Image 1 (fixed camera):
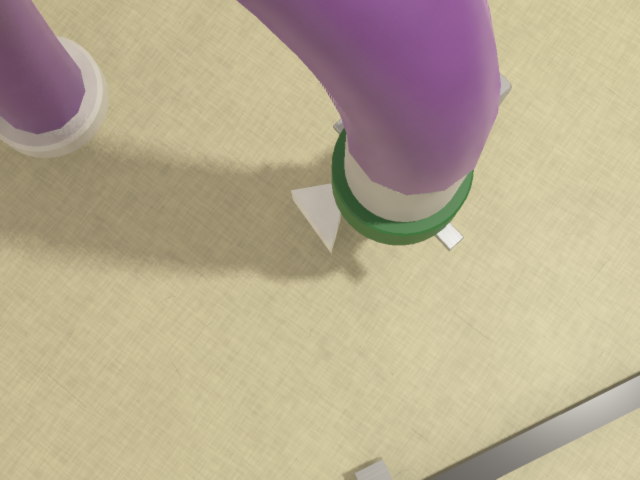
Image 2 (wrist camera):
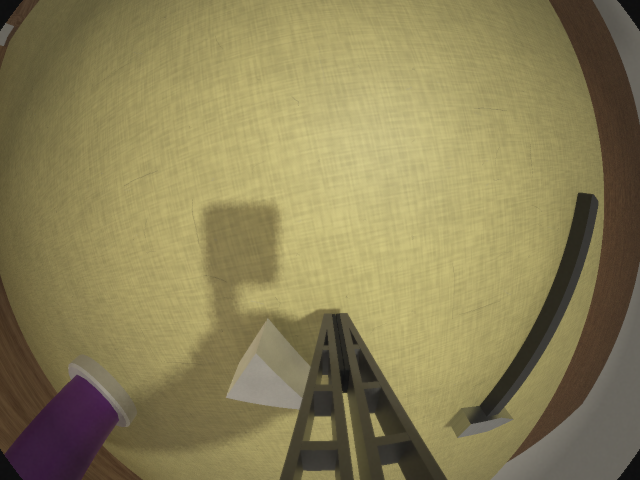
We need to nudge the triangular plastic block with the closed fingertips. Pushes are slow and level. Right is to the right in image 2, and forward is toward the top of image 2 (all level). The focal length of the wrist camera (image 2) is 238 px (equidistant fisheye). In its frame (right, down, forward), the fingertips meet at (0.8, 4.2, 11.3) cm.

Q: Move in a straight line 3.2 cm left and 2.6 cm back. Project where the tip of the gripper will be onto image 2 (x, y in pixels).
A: (276, 362)

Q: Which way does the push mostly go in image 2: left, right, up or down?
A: left

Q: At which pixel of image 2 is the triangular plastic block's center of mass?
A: (270, 370)

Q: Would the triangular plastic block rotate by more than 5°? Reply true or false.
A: false

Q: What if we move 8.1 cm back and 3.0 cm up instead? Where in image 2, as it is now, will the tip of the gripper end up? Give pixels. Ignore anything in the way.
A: (333, 453)
